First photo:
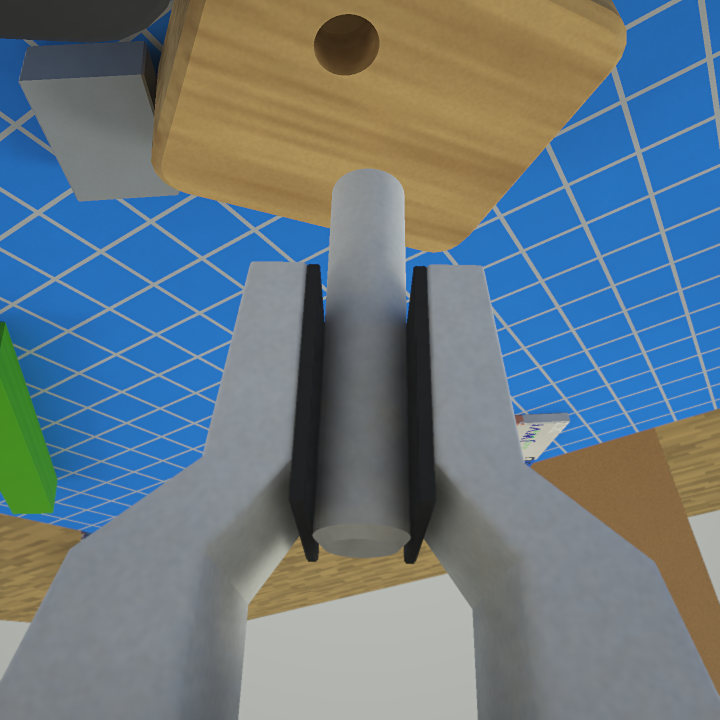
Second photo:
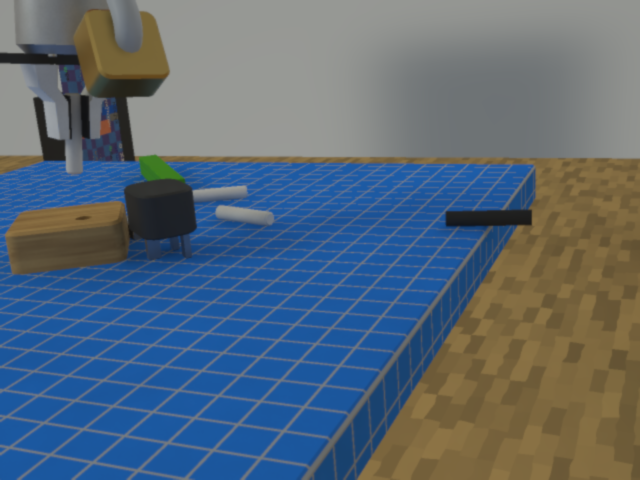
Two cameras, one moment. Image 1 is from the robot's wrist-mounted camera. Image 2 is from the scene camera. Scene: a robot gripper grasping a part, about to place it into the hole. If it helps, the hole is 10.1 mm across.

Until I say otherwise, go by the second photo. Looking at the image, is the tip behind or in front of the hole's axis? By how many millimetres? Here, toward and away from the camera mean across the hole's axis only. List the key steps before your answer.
The second photo: tip at [74, 173], hole at [83, 217]
The first photo: tip at [368, 189], hole at [346, 46]
Let g be the gap along the axis, d the offset away from the second photo's camera, and s the offset to the right in the second photo
s ≈ -1.1 mm
In the second photo it looks 27.4 mm out along the axis: 0.97 g + 0.23 d = 27.4
In the first photo it looks 17.7 mm out along the axis: 0.56 g + 0.75 d - 0.36 s = 17.7
Solving: g = 27.7 mm, d = 2.4 mm
Answer: 2.4 mm behind
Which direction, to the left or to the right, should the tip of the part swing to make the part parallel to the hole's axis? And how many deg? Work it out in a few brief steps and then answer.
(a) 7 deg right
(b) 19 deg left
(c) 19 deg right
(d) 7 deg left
Tip at [74, 173]
30 mm back along its center line: [73, 123]
If it were straight, that would be at [66, 124]
The difference has a component of 6.2 px to the right
At about 1.73 px/mm, that's 6.2 / 1.73 = 3.6 mm
Its back end leans asin(3.6 / 30) = 7° that way, so its tip points to the left
Answer: a
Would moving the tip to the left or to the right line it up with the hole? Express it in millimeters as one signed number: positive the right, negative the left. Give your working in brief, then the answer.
Tip at [74, 173], hole at [83, 217]
Gap along the axis ≈ 27.5 mm
Pushed straight in, it lands at [81, 217]
Its miss has a component of 1.8 px to the left
Scale that way ≈ 1.68 px/mm
Offset = 1.8 / 1.68 = 1.1 mm
Answer: +1.1
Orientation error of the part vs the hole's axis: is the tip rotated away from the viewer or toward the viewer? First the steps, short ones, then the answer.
If it were straight, the part would be seen about 80° from end-on
It's seen about 83° from end-on
Its back end leans 83 - 80 = 3° away from the viewer, so its tip points toward the viewer
Answer: toward
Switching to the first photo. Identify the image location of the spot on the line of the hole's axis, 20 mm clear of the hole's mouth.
[360, 134]
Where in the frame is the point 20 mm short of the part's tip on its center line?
[365, 311]
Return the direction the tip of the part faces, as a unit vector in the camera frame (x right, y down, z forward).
[0.02, -0.86, 0.50]
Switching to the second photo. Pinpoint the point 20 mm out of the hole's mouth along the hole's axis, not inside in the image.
[78, 186]
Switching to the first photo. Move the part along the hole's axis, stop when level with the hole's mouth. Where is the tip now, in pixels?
[348, 62]
